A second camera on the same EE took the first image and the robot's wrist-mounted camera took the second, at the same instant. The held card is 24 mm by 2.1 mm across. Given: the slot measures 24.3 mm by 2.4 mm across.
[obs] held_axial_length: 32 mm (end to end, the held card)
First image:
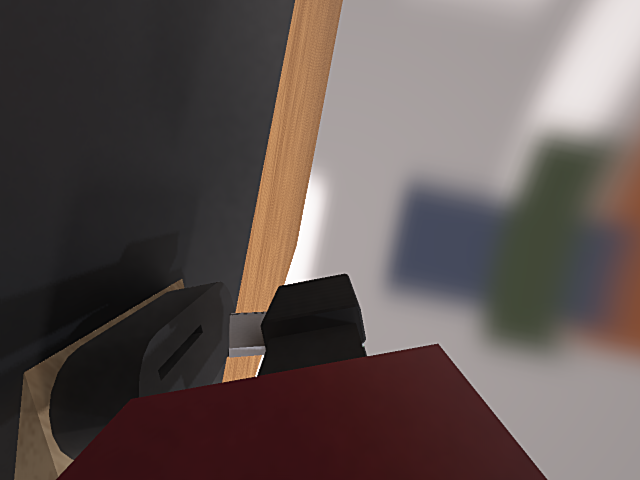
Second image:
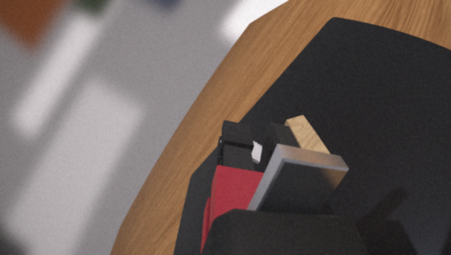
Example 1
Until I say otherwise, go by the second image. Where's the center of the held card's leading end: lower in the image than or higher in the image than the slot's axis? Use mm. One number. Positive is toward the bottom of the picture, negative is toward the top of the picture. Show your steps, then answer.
Leading end at x=260, y=154, slot at x=273, y=160
Gap along the axis ≈ 9.7 mm
Pushed straight in, it lands at x=272, y=156
Its miss has a component of 3.6 px toward the top of the picture
Scale that way ≈ 1.29 px/mm
Offset = 3.6 / 1.29 = 2.8 mm
Answer: -2.8

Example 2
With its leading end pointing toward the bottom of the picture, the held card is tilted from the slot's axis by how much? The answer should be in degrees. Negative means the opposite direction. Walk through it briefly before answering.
Leading end at x=260, y=154
10 mm back along its center line: x=249, y=148
If it were straight, that would be at x=248, y=152
The difference has a component of 4.3 px toward the top of the picture
At about 1.31 px/mm, that's 4.3 / 1.31 = 3.3 mm
Its rear end leans asin(3.3 / 10) = 19° that way, so its leading end points toward the bottom of the picture
Answer: 19

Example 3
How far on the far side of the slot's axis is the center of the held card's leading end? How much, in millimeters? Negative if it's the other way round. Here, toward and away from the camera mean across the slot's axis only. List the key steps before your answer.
The second image: leading end at x=260, y=154, slot at x=273, y=160
The first image: leading end at x=229, y=332, slot at x=183, y=348
Let g be the gap along the axis, d the offset away from the second image's camera, and s the offset downward in the second image
s ≈ -2.8 mm
In the second image it looks 10.5 mm out along the axis: 0.93 g + 0.36 d = 10.5
In the first image it looks -1.8 mm across the axis (down is positive): -0.83 d - 0.56 s = -1.8
Solving: g = 9.7 mm, d = 4.1 mm
Answer: 4.1

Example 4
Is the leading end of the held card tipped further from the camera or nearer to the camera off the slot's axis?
nearer
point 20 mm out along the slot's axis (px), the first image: x=265, y=333
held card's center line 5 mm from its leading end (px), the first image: x=249, y=331
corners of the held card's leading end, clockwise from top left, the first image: x=229, y=313, x=229, y=320, x=228, y=357, x=228, y=348
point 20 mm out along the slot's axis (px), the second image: x=248, y=156
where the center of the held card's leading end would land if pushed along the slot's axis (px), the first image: x=191, y=339

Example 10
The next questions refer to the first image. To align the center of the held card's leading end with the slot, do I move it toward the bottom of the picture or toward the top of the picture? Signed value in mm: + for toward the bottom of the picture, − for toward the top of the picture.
1.8

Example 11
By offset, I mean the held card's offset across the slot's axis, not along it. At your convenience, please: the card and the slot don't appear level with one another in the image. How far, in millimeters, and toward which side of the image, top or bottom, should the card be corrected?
Toward the bottom, 1.8 mm
